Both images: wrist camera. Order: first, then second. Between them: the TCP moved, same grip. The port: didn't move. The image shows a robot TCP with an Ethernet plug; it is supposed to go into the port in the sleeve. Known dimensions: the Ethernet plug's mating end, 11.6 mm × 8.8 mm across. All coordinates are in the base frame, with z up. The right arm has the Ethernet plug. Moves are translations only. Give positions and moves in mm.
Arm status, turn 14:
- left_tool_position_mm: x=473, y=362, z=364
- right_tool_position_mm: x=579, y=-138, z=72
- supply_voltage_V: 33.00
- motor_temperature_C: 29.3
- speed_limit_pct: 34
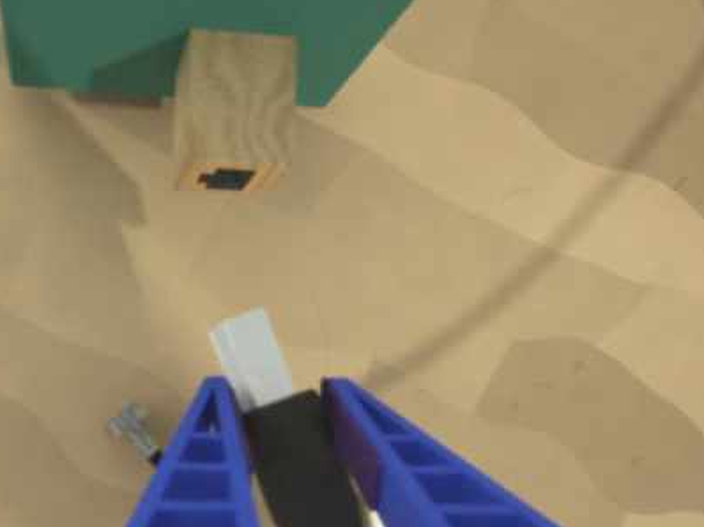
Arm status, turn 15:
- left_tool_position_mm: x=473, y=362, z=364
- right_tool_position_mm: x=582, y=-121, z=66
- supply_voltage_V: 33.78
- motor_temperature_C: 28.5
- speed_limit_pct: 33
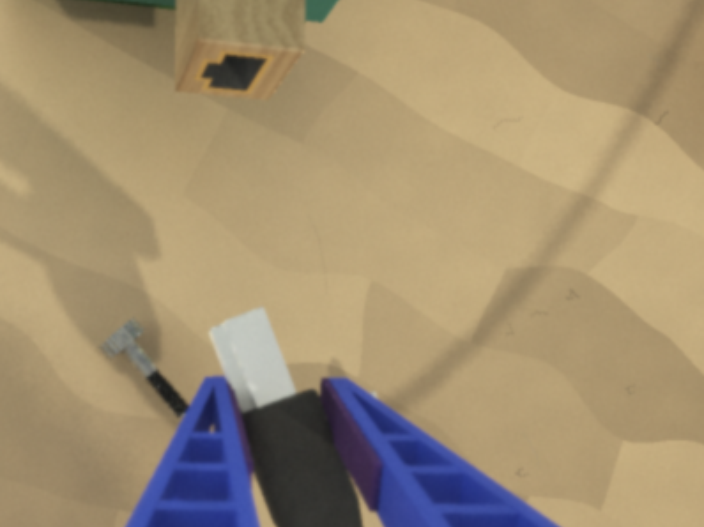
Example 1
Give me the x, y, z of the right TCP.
x=582, y=-121, z=66

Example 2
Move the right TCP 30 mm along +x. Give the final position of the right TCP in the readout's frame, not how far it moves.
x=612, y=-121, z=66

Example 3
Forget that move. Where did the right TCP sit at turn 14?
x=579, y=-138, z=72
